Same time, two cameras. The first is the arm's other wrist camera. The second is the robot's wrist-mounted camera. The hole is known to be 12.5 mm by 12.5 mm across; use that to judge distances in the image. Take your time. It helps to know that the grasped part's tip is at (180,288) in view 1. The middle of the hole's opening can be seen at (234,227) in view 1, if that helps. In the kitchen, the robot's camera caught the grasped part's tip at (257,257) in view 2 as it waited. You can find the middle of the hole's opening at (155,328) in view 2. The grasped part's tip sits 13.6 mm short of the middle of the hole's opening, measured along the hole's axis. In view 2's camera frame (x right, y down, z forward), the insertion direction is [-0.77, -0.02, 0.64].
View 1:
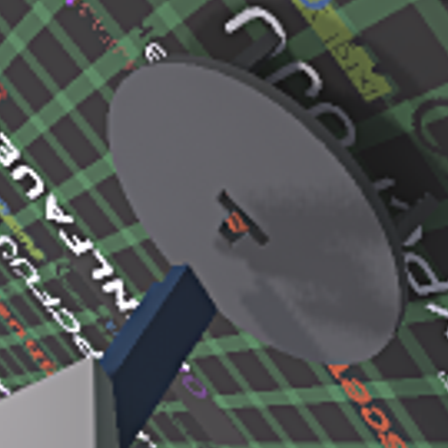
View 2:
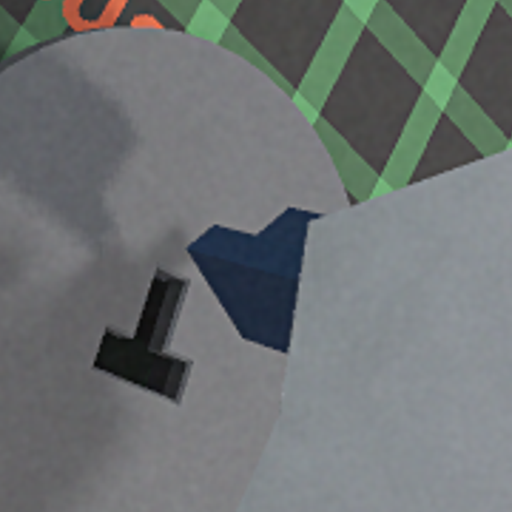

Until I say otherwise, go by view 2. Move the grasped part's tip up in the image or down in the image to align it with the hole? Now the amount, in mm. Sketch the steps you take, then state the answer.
Tip at (257,257), hole at (155,328)
Gap along the axis ≈ 13.6 mm
Pushed straight in, it lands at (170,249)
Its miss has a component of 80.2 px up in the image
Scale that way ≈ 9.23 px/mm
Offset = 80.2 / 9.23 = 8.7 mm
=> down, 8.7 mm
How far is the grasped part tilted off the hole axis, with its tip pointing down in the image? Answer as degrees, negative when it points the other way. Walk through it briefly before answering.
Tip at (257,257)
10 mm back along its center line: (307,271)
If it were straight, that would be at (325,263)
The difference has a component of 10.0 px down in the image
At about 9.89 px/mm, that's 10.0 / 9.89 = 1.0 mm
Its tail end leans asin(1.0 / 10) = 6° that way, so its tip points up in the image
=> -6
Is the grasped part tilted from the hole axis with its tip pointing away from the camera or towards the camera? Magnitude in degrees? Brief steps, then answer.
If it were straight, the grasped part would be seen about 44° from end-on
It's seen about 32° from end-on
Its tail end leans 44 - 32 = 12° towards the camera, so its tip points away from the camera
=> away, 12 deg
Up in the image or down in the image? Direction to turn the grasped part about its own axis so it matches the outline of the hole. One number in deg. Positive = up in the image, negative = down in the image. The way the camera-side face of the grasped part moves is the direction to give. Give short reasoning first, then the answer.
Across its tip, its midline runs from (214,294) to (298,222)
Matched to the hole, that would run from (234,311) to (279,204)
So it's rolled about 30° up in the image
=> -30
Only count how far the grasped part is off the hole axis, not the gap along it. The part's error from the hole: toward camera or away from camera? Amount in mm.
Away from camera, 0.8 mm.
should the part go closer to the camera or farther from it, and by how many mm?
closer to the camera, 0.8 mm
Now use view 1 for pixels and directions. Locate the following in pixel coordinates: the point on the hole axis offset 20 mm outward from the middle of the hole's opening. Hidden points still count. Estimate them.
(167,290)
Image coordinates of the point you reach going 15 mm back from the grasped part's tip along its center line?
(144,342)
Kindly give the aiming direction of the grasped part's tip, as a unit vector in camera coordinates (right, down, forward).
[0.52, -0.72, 0.47]
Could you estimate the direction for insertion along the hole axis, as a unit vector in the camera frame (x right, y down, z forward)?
[0.69, -0.64, 0.33]
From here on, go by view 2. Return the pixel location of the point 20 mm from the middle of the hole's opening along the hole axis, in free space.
(284,345)
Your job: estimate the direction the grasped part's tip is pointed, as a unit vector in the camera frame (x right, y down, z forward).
[-0.60, -0.09, 0.80]
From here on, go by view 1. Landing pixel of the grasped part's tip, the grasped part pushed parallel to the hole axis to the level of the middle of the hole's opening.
(224,247)
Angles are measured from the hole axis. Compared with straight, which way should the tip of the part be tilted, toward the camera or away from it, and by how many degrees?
Toward the camera, 9°
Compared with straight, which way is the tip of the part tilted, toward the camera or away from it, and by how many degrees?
Away from the camera, 9°
